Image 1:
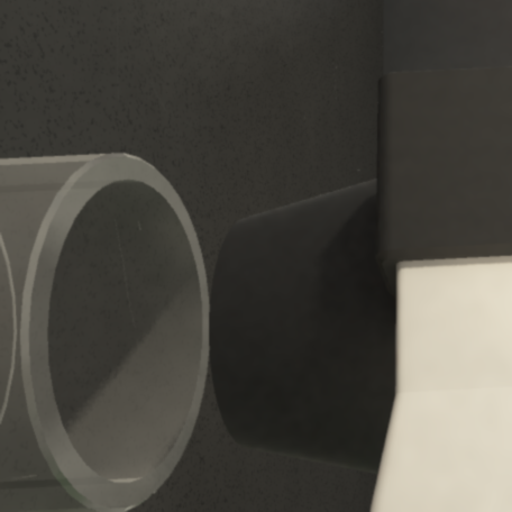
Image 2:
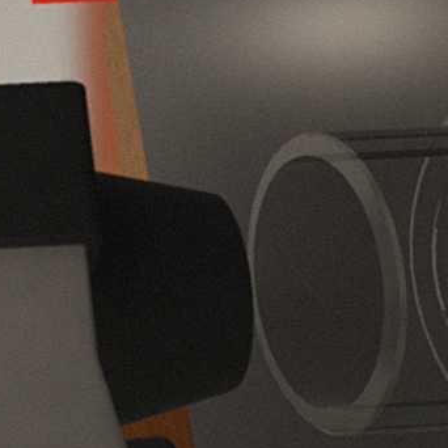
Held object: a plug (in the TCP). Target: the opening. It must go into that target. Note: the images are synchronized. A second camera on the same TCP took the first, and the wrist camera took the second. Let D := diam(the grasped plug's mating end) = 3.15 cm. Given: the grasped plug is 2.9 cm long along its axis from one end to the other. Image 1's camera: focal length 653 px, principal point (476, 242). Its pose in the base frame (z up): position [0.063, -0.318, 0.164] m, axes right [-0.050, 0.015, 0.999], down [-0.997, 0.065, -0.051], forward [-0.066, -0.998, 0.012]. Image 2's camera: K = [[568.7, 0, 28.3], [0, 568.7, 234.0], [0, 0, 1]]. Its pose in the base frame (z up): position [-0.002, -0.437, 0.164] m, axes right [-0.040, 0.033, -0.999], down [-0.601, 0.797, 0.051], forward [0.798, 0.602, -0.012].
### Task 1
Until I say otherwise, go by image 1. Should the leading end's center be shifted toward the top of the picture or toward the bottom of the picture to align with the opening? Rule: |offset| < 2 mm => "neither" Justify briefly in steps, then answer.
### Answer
Leading end at (254, 330), opening at (142, 326)
Gap along the axis ≈ 11.9 mm
Pushed straight in, it lands at (144, 336)
Its miss has a component of 9.7 px toward the bottom of the picture
Scale that way ≈ 9.31 px/mm
Offset = 9.7 / 9.31 = 1.0 mm
=> neither
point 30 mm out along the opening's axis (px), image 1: (420, 312)
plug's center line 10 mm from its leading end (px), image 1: (346, 325)
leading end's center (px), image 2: (214, 290)
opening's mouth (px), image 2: (304, 280)
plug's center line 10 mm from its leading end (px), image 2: (134, 294)
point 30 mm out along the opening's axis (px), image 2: (69, 293)
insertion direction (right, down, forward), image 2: [1.00, -0.05, 0.01]
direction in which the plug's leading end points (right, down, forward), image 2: [1.00, -0.05, 0.01]
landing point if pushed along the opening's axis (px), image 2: (308, 285)
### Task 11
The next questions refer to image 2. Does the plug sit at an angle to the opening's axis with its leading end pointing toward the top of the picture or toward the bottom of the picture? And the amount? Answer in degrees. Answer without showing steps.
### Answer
0°
